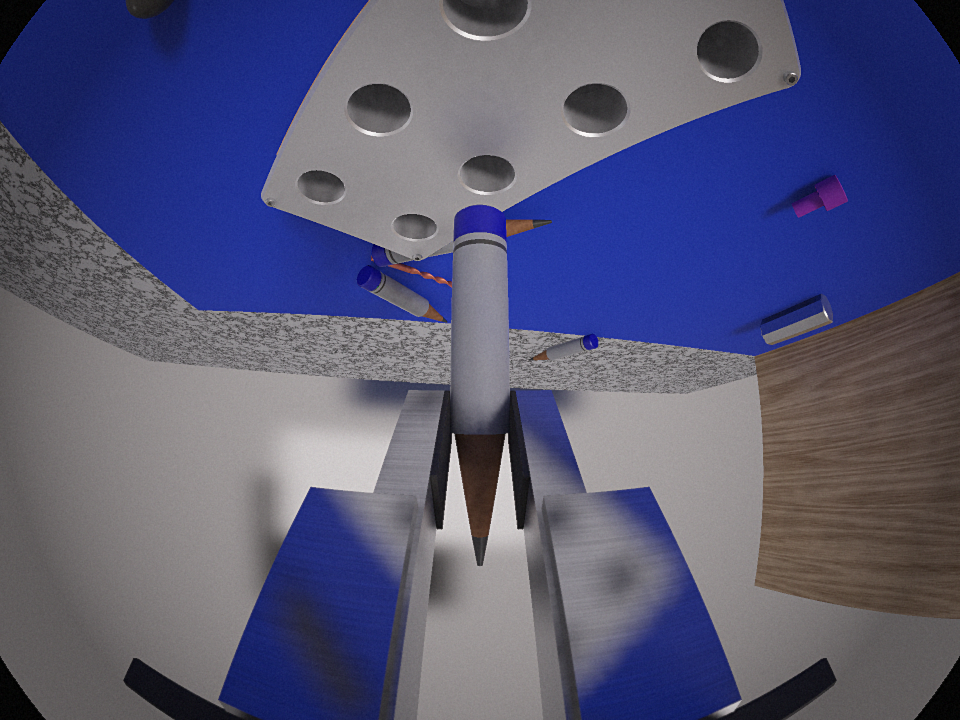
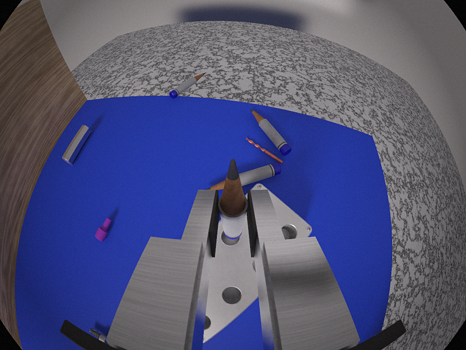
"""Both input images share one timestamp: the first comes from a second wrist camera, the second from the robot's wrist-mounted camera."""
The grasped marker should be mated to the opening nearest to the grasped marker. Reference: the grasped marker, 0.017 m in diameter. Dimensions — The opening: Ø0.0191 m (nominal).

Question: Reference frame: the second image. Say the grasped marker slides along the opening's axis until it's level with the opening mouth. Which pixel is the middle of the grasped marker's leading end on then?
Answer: (232, 233)

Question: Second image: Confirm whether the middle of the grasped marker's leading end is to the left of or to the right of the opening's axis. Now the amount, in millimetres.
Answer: Right, 2 mm

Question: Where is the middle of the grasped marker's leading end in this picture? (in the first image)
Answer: (480, 217)

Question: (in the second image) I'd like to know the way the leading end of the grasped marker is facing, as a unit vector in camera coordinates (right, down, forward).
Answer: [0.00, 0.53, 0.85]

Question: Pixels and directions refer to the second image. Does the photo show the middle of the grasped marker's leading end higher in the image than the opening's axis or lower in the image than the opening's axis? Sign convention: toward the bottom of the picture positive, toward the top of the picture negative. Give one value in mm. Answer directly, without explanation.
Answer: -3

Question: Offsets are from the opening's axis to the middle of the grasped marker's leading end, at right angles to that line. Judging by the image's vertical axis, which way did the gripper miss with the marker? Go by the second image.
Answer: Up

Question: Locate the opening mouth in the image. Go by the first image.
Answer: (487, 176)

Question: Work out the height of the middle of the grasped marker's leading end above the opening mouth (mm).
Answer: 16 mm

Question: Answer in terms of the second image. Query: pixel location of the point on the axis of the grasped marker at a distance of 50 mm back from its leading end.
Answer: (232, 214)

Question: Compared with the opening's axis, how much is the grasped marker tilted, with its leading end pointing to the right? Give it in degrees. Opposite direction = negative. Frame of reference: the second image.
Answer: 1

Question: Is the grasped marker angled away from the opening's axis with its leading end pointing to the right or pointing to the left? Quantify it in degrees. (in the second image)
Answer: Right, 1°

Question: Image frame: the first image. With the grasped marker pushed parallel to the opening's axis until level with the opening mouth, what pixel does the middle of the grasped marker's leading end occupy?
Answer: (480, 182)

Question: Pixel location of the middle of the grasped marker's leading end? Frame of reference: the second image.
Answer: (232, 230)

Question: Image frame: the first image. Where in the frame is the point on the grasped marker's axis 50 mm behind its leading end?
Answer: (480, 367)

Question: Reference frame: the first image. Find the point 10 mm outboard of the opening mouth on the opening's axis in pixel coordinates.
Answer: (487, 196)

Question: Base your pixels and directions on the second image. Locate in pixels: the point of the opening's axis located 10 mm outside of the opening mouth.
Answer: (230, 235)

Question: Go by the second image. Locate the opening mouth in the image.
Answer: (230, 236)

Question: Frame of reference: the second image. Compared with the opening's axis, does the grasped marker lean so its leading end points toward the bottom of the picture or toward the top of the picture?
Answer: Down

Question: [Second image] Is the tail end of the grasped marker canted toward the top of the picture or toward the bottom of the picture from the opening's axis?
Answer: Up

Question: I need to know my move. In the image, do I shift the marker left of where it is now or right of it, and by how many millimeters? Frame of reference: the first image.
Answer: Right of it, 2 mm

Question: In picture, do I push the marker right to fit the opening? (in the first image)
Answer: Yes

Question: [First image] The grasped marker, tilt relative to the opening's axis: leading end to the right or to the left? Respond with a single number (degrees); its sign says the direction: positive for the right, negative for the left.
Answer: -1

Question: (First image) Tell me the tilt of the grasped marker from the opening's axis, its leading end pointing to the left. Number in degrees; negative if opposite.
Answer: 1
